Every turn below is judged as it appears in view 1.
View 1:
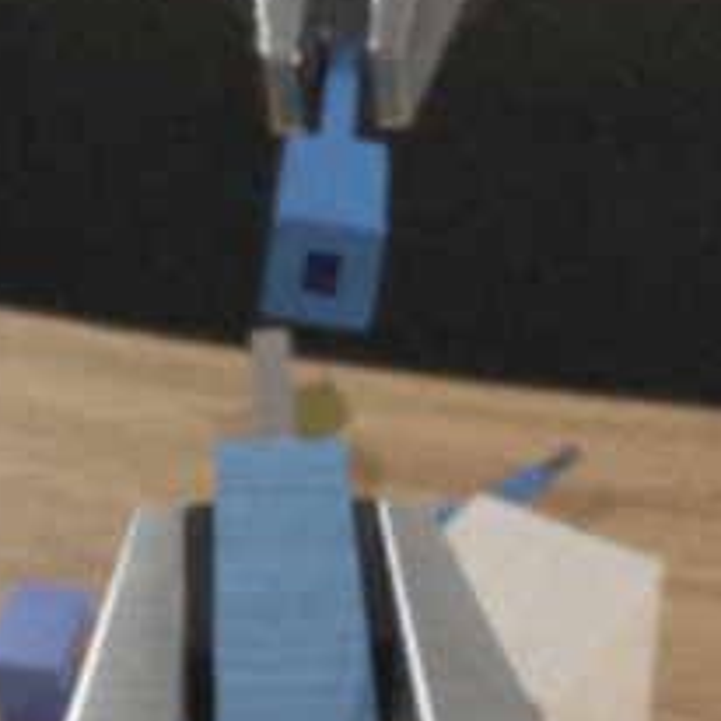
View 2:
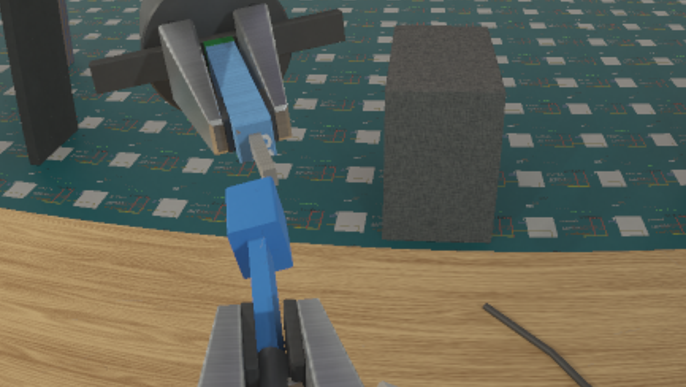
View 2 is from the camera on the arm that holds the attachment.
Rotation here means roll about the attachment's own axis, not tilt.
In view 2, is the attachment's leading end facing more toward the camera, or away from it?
away

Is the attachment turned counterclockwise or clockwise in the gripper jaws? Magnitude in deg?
clockwise, 13 degrees

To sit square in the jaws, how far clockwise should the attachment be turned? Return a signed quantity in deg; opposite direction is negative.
-13
